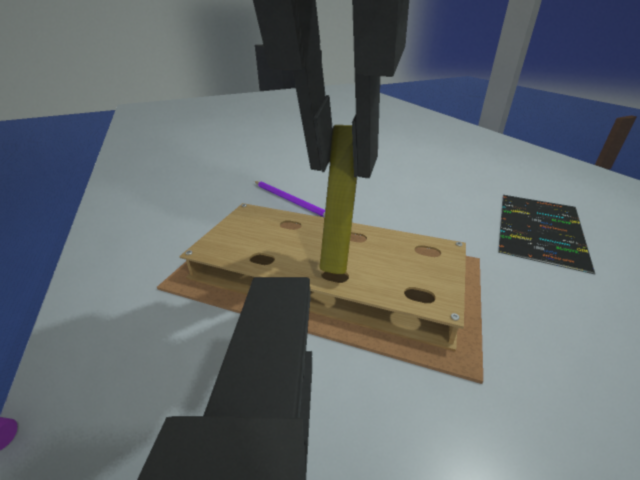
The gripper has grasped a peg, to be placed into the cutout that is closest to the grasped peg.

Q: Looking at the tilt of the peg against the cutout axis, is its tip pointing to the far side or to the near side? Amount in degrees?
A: near side, 21°
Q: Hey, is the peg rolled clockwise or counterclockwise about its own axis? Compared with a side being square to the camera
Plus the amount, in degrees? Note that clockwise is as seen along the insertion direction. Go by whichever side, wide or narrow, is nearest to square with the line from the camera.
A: clockwise, 16°
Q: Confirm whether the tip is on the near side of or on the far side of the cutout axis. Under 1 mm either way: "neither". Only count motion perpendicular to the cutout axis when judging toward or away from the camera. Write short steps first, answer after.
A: Tip at (332, 270), cutout at (335, 275)
Gap along the axis ≈ 10.0 mm
Pushed straight in, it lands at (332, 281)
Its miss has a component of 5.8 px to the near side
Scale that way ≈ 0.9 px/mm
Offset = 5.8 / 0.9 = 6.4 mm
So: near side
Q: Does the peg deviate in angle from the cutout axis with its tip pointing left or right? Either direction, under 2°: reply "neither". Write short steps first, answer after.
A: Tip at (332, 270)
50 mm back along its center line: (340, 199)
If it were straight, that would be at (333, 207)
The difference has a component of 7.0 px right
At about 1.56 px/mm, that's 7.0 / 1.56 = 4.5 mm
Its back end leans asin(4.5 / 50) = 5° that way, so its tip points left
So: left
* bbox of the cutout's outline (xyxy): [321, 268, 349, 282]
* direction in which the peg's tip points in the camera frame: [-0.09, 0.97, 0.23]
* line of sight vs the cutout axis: 50°
